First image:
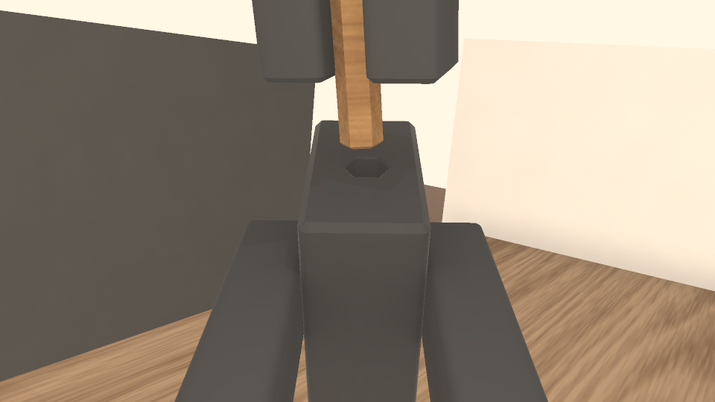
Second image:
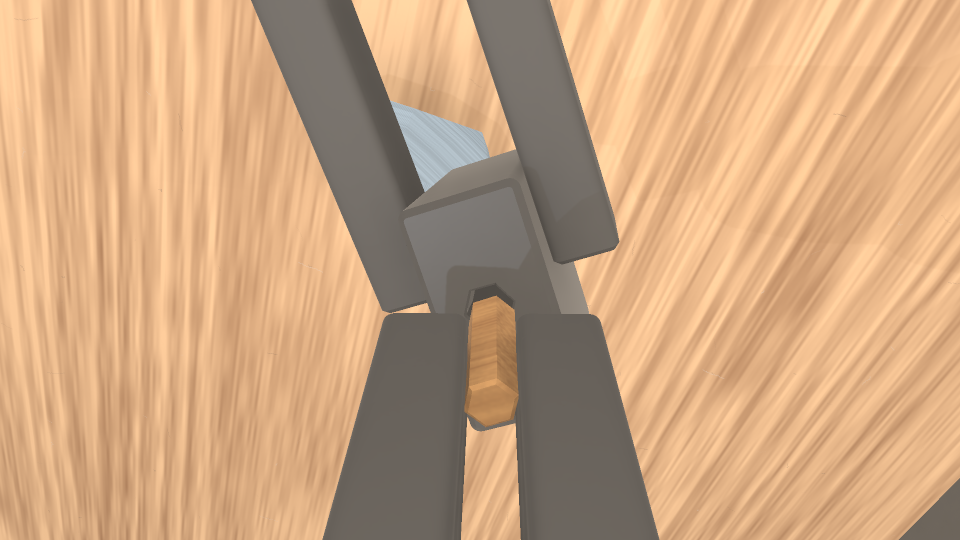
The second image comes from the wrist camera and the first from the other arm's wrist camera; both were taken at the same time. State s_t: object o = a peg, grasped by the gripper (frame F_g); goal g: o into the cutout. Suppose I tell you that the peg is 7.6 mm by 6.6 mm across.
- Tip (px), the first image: (361, 144)
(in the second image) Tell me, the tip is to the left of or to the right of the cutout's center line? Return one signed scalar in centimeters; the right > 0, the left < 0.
0.1
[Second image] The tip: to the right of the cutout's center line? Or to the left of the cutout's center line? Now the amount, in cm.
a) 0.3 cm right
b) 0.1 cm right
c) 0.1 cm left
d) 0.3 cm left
b
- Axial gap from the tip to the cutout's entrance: 0.4 cm
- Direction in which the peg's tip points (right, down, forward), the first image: [0.06, 0.92, 0.38]
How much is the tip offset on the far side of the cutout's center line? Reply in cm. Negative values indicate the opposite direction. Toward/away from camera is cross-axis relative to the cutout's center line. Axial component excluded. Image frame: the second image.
-0.1
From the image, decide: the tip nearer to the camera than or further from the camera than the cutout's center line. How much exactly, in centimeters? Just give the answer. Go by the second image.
0.1 cm nearer
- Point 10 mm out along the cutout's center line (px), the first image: (367, 115)
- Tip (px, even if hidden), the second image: (491, 315)
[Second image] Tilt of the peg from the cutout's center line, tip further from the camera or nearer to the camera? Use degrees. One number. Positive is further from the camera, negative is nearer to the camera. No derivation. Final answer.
-5
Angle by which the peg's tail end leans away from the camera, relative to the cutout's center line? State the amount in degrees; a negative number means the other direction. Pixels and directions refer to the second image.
5
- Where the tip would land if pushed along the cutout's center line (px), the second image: (494, 306)
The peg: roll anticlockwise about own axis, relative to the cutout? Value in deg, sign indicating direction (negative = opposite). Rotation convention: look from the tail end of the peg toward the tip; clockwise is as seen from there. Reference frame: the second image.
0
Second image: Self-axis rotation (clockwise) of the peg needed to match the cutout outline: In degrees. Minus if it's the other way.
0
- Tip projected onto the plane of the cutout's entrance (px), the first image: (361, 166)
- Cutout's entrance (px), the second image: (489, 308)
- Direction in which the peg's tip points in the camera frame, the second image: [0.02, -0.40, 0.92]
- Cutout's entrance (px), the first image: (366, 166)
